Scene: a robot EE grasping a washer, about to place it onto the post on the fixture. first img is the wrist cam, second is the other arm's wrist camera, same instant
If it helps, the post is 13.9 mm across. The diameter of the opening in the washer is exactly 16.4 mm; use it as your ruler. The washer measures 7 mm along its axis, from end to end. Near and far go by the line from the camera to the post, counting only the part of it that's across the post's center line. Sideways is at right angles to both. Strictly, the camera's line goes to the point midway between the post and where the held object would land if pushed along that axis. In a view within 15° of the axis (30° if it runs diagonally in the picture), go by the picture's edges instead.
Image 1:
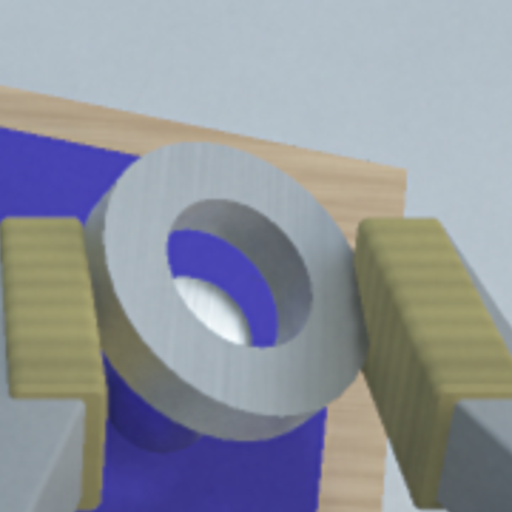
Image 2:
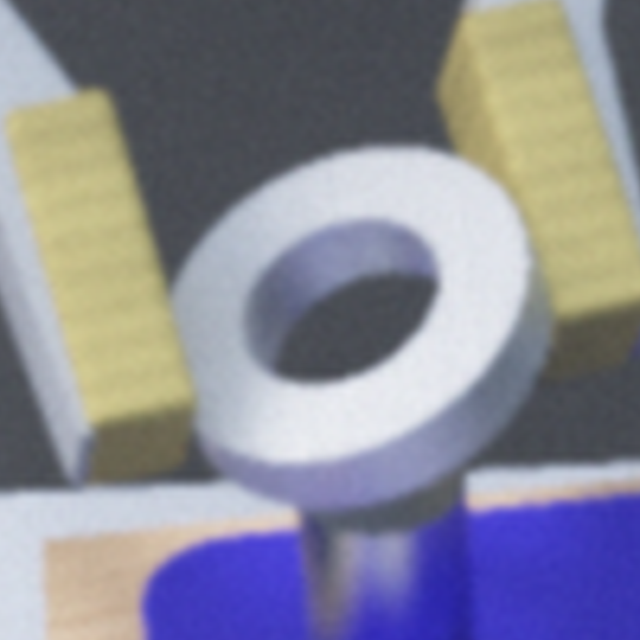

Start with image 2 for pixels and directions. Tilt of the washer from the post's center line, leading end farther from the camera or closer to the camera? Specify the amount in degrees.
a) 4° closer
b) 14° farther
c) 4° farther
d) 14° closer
b
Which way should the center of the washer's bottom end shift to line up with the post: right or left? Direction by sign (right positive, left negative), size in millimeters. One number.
0
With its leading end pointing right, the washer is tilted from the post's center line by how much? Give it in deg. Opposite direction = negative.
+17
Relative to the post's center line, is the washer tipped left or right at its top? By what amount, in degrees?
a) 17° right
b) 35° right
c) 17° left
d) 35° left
c
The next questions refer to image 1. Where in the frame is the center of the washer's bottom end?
(207, 300)
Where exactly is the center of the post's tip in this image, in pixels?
(189, 337)
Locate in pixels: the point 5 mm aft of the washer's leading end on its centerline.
(231, 278)
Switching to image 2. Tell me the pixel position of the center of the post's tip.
(380, 482)
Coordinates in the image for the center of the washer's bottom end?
(370, 353)
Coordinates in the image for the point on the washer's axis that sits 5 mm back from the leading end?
(348, 314)
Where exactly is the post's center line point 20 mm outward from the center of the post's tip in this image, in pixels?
(363, 275)
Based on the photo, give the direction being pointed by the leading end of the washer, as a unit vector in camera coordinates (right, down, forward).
[0.35, 0.56, 0.75]
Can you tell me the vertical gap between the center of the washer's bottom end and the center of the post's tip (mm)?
13 mm
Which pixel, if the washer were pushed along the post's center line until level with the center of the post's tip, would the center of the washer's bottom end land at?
(380, 482)
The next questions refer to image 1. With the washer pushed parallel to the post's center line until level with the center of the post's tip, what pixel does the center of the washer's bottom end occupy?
(188, 337)
